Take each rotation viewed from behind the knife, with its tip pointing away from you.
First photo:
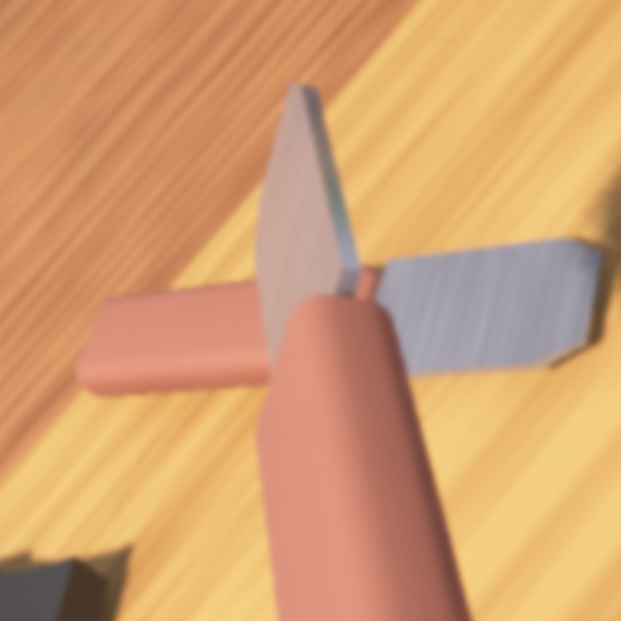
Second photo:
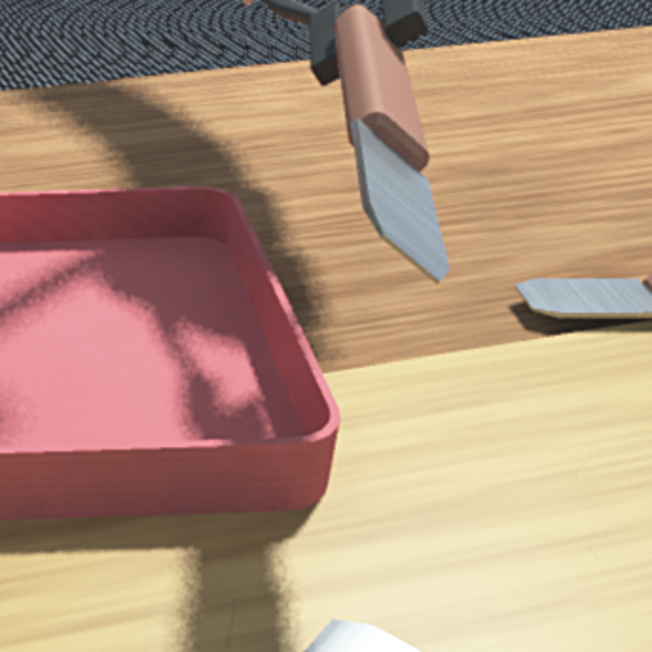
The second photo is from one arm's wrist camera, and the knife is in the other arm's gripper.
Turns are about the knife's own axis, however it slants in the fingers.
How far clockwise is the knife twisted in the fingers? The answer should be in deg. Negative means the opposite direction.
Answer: +16
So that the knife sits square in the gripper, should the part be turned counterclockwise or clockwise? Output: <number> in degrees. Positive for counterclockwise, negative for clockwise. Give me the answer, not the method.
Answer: +16
